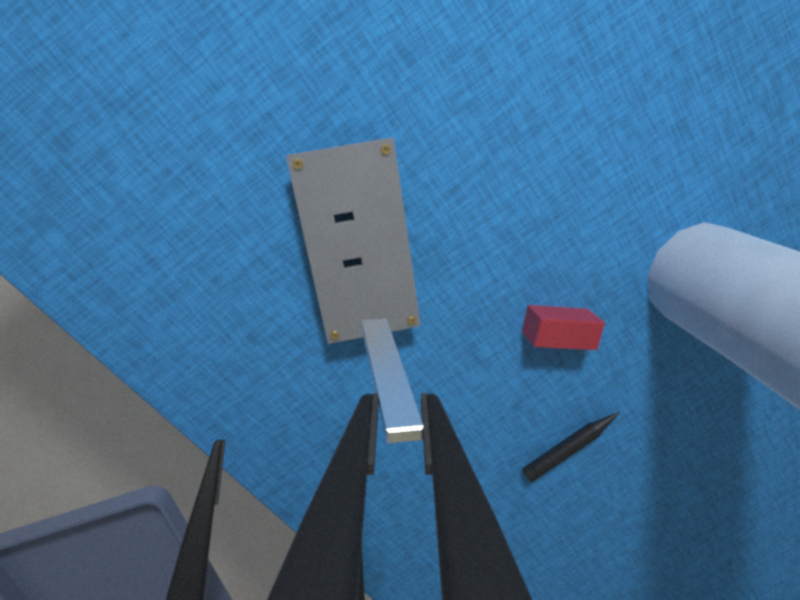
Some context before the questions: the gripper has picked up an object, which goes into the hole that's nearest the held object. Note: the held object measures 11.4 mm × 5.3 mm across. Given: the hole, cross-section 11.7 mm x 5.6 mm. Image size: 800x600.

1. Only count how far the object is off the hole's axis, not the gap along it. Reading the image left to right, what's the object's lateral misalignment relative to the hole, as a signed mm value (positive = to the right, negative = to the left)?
+4.6 mm
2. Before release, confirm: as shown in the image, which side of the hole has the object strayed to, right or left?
Right
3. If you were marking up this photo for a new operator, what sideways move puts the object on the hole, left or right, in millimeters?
Left, 4.6 mm
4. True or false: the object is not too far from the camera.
False
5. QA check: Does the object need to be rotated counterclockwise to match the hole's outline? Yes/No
Yes
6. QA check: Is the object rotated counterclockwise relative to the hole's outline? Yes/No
No
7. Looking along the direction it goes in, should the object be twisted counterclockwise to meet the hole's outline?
Yes.
